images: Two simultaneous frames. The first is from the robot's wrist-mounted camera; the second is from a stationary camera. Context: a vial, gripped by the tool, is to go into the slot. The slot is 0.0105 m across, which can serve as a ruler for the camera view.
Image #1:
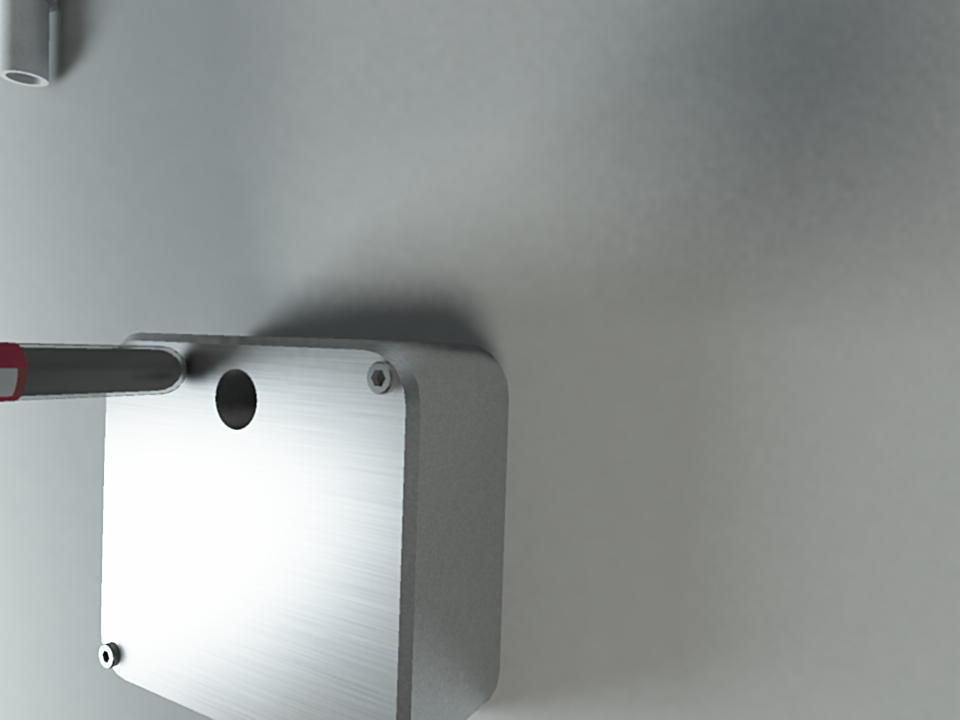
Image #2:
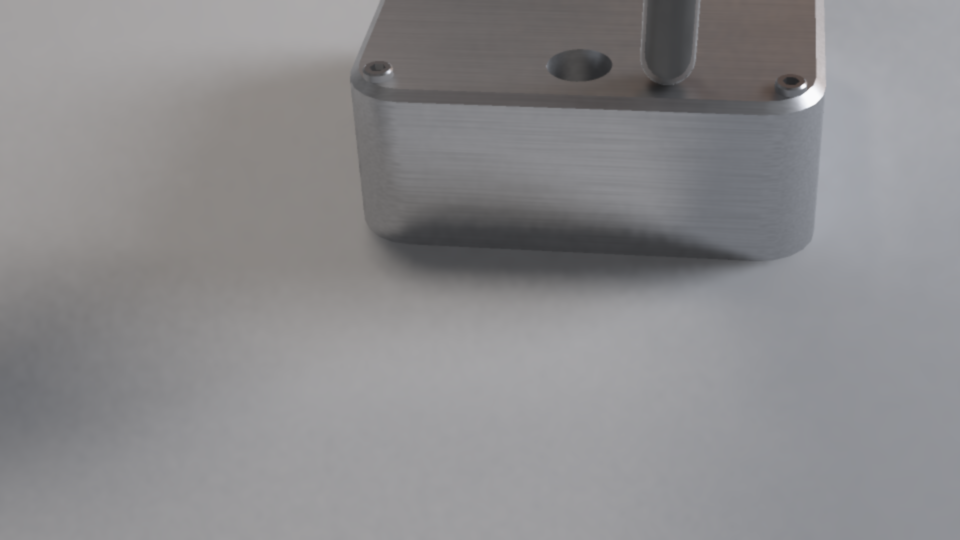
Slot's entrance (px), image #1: (235, 399)
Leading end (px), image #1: (181, 369)
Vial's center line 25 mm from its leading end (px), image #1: (30, 371)
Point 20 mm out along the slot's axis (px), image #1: (124, 406)
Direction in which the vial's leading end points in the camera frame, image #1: [0.54, 0.00, 0.84]
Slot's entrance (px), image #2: (579, 65)
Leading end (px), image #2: (666, 80)
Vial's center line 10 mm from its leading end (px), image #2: (670, 24)
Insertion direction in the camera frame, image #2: [0.05, 0.81, 0.59]
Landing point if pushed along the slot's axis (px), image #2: (666, 81)
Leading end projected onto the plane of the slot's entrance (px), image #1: (182, 369)
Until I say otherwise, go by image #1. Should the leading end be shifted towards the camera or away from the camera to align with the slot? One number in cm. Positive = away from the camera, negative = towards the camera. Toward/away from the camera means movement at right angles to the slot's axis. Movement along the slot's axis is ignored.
-1.37
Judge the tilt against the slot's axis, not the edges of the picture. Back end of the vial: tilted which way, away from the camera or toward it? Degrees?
Away from the camera, 2°
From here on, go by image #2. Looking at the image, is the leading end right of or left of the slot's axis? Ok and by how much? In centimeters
Right, 1.37 cm
